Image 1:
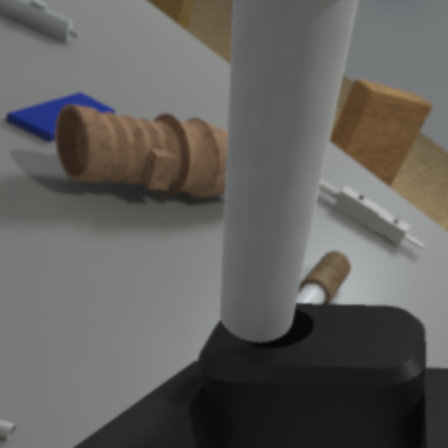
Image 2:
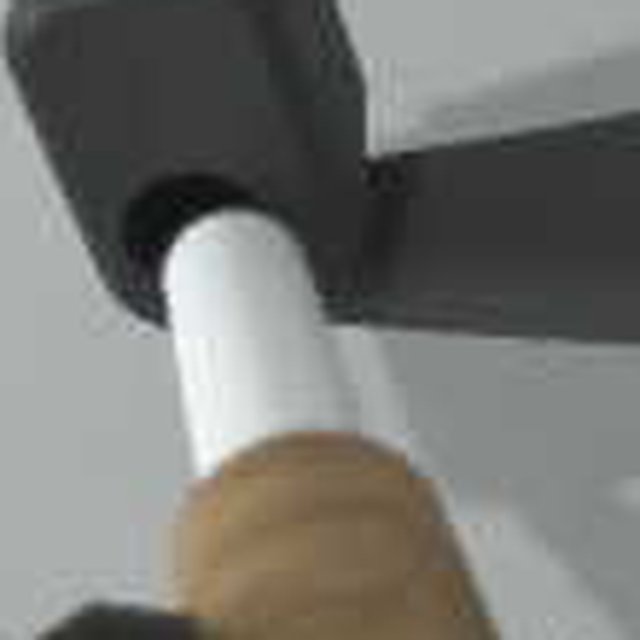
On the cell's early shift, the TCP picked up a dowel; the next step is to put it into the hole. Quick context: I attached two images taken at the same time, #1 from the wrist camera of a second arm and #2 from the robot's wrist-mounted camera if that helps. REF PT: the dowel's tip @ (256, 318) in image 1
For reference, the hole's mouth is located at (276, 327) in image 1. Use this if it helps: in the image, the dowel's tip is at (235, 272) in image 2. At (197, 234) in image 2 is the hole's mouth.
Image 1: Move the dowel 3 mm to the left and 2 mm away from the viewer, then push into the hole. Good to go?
No. That move goes the wrong way. Tilt the dowel's tail end 11 deg to the left and 19 deg away from the viewer, pivoting on its tip. Shift the dowel 3 mm to the right and 2 mm away from the viewer. Then guide it straight in.

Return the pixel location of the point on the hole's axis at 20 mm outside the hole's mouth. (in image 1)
(258, 207)

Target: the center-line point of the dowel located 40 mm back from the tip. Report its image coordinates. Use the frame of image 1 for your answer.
(289, 51)

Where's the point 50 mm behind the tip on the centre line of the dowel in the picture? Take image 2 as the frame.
(310, 549)

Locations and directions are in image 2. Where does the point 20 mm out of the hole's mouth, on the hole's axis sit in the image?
(176, 401)

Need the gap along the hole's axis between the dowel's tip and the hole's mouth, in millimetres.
3 mm

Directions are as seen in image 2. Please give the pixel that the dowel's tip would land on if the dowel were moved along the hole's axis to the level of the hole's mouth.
(237, 248)

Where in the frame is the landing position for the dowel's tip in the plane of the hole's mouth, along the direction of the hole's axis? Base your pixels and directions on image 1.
(259, 335)

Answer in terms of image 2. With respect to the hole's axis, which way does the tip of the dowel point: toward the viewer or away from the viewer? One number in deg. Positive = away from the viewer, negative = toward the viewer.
21

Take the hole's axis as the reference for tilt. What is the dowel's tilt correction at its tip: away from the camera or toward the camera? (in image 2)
The tip needs 21° toward the camera.
